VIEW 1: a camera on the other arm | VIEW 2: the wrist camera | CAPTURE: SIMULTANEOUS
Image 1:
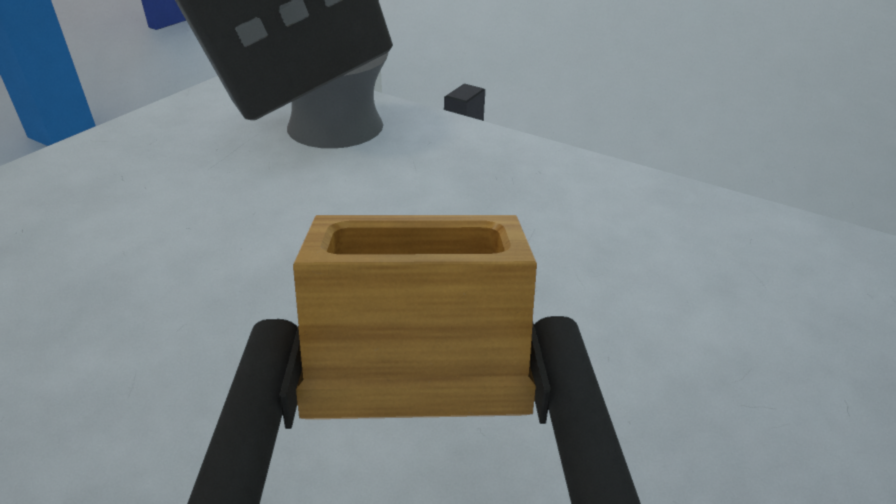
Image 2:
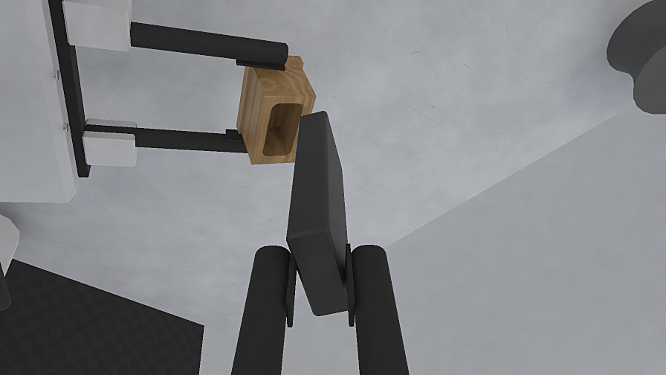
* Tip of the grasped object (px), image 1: (313, 75)
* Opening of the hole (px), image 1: (416, 236)
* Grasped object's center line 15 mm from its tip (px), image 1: (285, 11)
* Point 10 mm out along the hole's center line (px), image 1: (416, 195)
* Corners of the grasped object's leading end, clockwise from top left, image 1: (236, 100), (369, 34), (391, 50), (252, 122)
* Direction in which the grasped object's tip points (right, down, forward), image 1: [0.22, 0.67, 0.70]
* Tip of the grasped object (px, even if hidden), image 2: (321, 144)
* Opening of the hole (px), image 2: (282, 132)
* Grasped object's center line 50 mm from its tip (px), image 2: (321, 194)
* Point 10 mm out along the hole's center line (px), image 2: (287, 144)
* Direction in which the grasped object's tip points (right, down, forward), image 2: [-0.03, -0.50, 0.87]
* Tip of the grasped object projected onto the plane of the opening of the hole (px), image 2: (301, 101)
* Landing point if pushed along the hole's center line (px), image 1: (324, 225)
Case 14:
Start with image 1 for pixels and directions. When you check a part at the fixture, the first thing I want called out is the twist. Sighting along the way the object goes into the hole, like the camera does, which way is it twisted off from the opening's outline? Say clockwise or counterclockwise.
counterclockwise
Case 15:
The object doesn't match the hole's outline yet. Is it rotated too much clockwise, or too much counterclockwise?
It's rotated too much counterclockwise.
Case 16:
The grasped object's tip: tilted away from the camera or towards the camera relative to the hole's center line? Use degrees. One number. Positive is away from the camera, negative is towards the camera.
21.4
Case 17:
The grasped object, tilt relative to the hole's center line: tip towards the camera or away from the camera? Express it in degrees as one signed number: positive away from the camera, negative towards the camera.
21.4
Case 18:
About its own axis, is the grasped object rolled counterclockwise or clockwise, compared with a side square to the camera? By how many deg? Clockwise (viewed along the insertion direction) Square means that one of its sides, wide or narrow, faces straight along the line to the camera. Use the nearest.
Counterclockwise, 10.6°
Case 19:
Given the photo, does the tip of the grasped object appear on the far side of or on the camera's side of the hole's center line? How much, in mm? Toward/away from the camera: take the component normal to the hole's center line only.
Far side, 8.9 mm
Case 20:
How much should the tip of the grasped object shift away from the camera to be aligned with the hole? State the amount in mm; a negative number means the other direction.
-8.9
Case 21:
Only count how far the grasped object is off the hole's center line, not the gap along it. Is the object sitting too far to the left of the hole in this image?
Yes
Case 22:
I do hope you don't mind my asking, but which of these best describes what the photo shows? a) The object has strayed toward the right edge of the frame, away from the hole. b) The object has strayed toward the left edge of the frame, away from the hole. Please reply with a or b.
b
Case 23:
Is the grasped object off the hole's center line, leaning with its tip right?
Yes
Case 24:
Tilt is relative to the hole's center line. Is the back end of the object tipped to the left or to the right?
left
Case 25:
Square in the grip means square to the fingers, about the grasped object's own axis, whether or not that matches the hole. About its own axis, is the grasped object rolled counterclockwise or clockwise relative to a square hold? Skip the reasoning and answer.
Counterclockwise
